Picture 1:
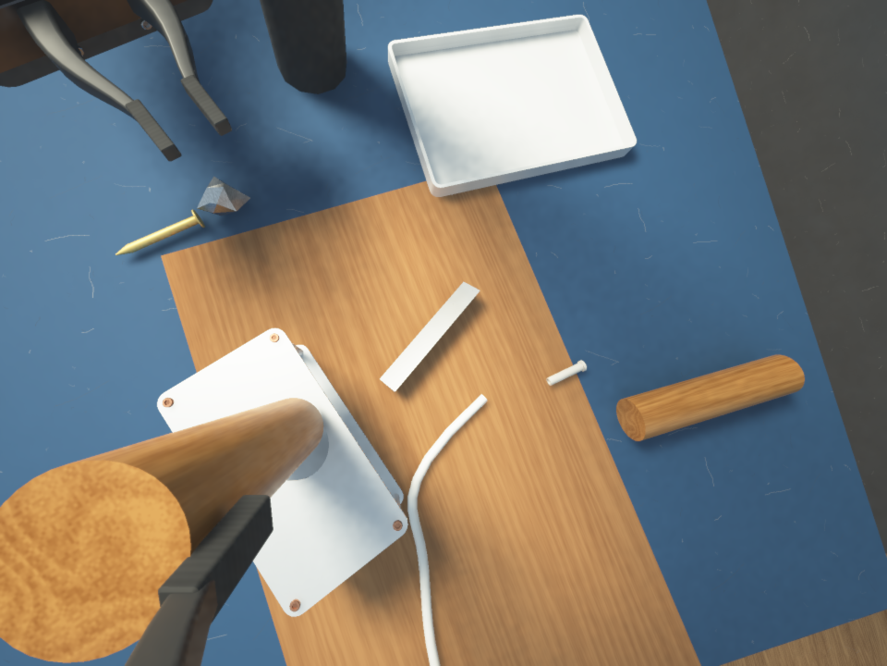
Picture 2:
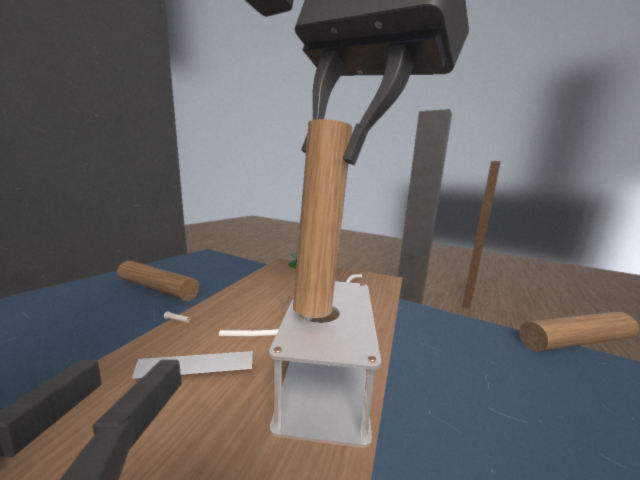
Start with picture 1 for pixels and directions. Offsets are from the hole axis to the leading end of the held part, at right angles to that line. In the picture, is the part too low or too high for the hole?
It's too high in the picture.
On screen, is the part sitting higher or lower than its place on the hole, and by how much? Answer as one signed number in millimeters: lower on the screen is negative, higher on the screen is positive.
+9.6 mm
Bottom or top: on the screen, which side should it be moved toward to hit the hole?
bottom
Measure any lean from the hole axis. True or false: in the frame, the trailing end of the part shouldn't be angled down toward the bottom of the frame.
True
